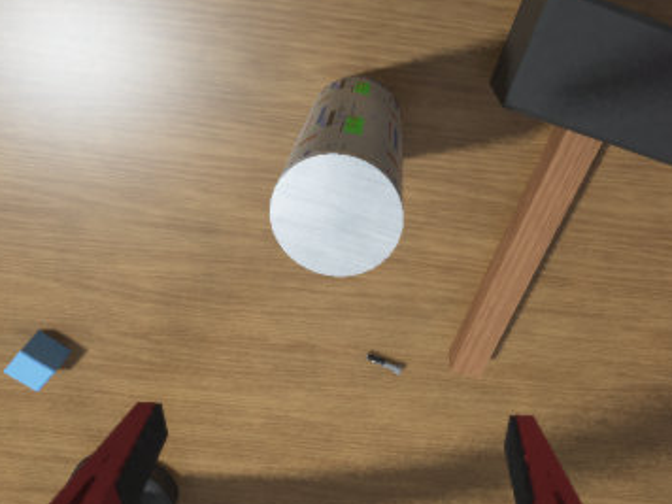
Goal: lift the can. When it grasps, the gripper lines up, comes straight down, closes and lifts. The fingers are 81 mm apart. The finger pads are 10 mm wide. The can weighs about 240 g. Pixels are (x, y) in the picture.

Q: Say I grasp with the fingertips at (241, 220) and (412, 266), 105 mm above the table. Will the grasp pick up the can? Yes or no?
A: No
